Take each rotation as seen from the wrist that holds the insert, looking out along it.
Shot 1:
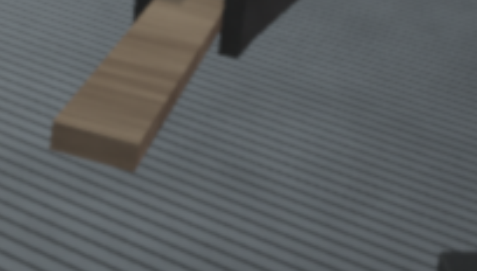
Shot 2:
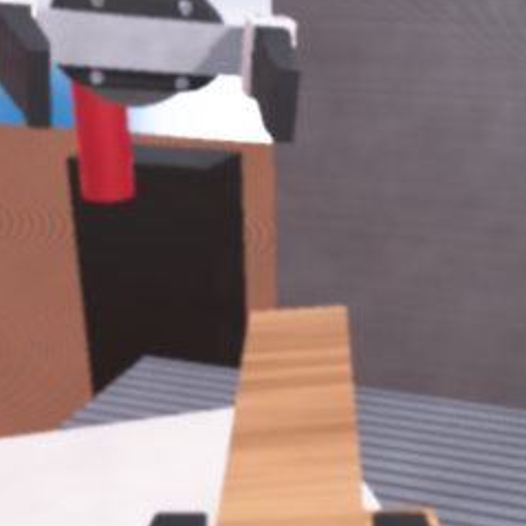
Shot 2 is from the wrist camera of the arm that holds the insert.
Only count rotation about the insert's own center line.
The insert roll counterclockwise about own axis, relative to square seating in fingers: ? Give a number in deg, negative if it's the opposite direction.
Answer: 4

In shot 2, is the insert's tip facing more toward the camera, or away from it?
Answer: away
